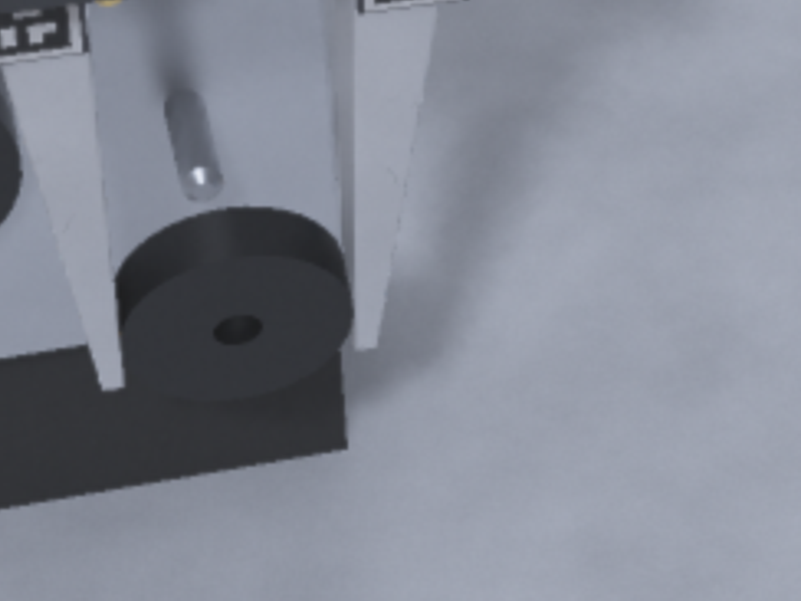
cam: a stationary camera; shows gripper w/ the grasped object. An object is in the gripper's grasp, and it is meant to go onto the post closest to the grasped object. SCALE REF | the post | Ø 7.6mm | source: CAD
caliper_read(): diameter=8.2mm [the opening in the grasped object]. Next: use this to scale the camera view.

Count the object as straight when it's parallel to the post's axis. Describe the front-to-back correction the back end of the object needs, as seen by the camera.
Leaning toward the camera

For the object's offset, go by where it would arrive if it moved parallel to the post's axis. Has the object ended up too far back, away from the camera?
No

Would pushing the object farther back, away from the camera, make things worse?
No
